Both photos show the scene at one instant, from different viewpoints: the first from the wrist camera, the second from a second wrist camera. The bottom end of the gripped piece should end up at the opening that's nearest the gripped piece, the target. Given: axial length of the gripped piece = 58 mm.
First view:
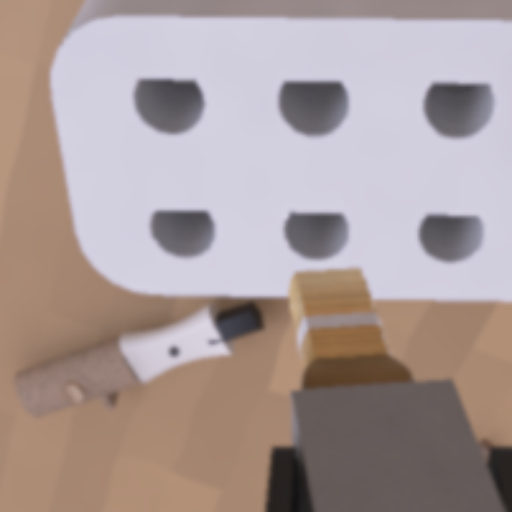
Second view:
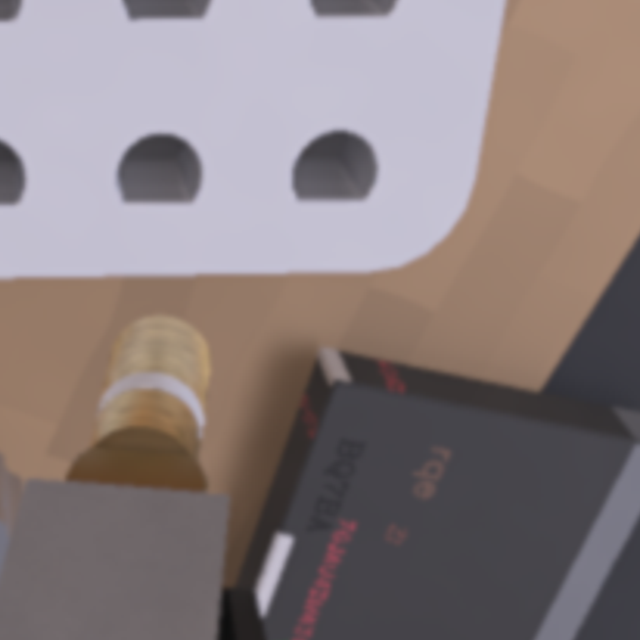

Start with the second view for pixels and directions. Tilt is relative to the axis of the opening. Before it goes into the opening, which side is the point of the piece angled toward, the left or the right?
It's angled toward the right.

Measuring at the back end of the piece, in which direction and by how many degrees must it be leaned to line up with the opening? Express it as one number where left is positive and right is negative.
-11.0°

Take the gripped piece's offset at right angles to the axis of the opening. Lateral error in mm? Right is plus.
-5 mm
